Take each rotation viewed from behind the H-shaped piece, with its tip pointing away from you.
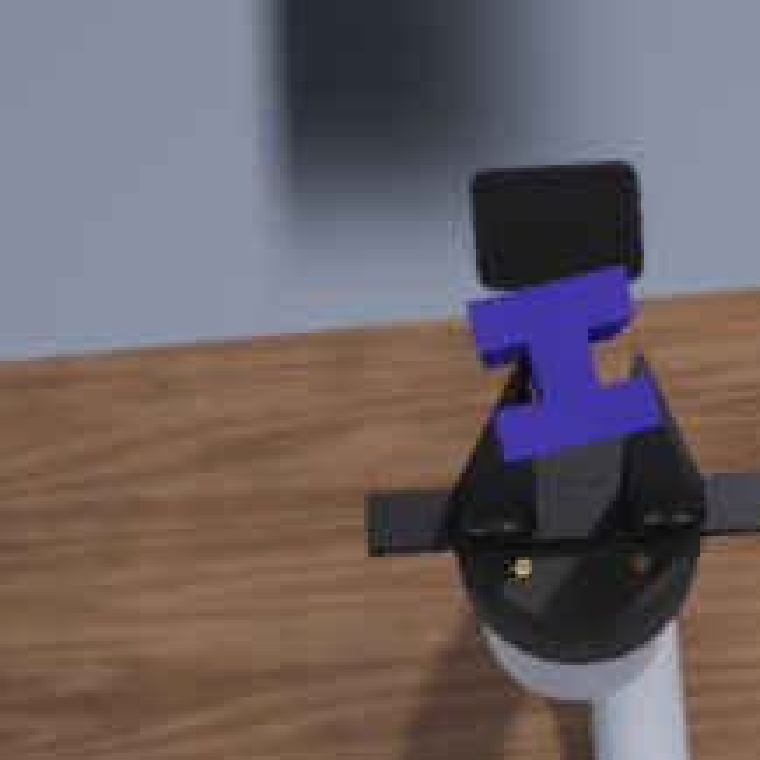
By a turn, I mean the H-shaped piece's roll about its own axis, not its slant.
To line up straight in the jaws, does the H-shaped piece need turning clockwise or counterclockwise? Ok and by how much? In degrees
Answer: 10° counterclockwise
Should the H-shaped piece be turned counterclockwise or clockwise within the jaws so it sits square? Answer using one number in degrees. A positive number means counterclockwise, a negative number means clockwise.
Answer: 10
